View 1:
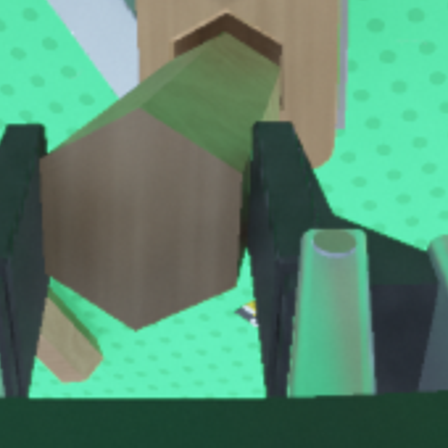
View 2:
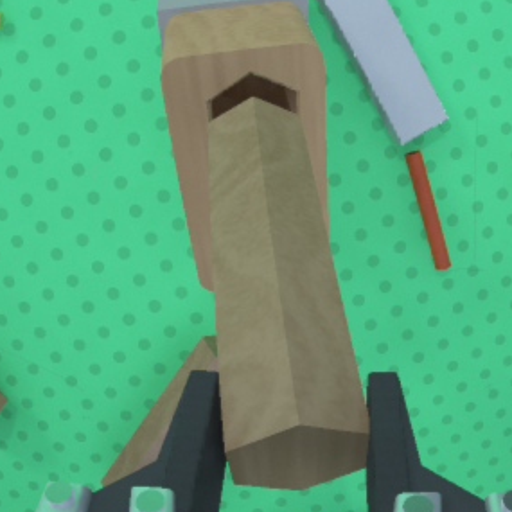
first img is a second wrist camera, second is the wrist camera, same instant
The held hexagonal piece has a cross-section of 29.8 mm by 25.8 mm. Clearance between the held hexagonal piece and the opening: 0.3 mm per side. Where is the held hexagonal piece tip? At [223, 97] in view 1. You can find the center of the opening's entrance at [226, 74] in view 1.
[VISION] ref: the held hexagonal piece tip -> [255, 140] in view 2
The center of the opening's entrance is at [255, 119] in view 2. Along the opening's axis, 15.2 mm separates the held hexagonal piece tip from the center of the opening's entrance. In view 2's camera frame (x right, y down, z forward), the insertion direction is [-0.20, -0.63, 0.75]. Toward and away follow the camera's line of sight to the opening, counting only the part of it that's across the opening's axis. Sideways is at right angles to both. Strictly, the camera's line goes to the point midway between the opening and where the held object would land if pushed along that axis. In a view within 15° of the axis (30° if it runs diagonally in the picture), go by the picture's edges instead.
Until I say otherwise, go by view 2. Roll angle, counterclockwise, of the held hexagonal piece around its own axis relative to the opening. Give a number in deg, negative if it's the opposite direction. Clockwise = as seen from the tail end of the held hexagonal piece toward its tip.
-2
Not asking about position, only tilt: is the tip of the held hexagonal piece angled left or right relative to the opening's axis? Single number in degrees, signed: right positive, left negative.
2
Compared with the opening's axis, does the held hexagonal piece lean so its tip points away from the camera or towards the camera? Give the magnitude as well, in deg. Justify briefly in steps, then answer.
If it were straight, the held hexagonal piece would be seen about 31° from end-on
It's seen about 36° from end-on
Its tail end leans 36 - 31 = 5° away from the camera, so its tip points towards the camera
So: Towards, 5°
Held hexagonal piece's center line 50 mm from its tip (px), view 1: [191, 144]
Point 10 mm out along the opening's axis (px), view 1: [220, 84]
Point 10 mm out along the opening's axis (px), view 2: [258, 135]
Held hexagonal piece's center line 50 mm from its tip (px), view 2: [272, 271]
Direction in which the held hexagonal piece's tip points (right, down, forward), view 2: [-0.17, -0.71, 0.69]
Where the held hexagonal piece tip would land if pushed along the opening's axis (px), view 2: [250, 115]
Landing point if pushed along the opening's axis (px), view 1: [232, 80]
